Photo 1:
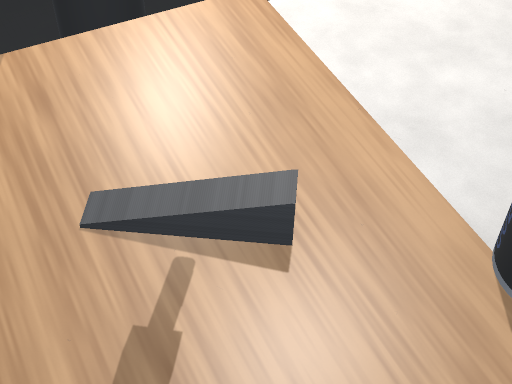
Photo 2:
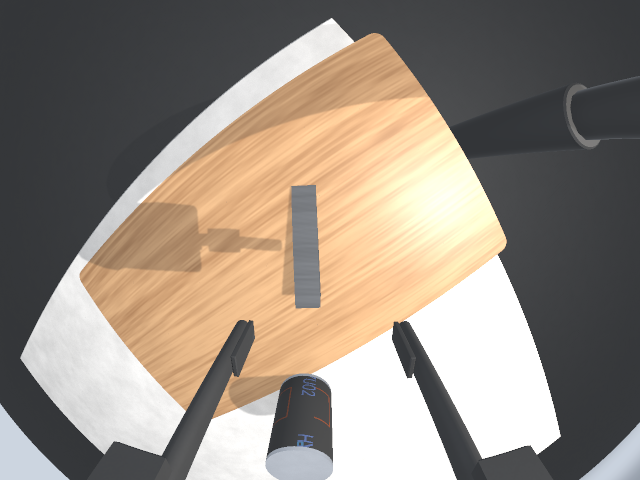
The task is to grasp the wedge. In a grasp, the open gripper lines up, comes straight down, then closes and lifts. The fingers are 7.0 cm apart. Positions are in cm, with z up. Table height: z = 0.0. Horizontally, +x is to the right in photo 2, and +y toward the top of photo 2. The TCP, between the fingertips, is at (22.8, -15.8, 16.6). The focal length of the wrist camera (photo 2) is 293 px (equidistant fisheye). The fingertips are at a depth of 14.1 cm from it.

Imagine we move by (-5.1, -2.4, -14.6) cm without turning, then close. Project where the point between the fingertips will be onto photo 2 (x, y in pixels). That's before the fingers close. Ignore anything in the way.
(273, 279)

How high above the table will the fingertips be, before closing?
2.0 cm

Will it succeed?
No
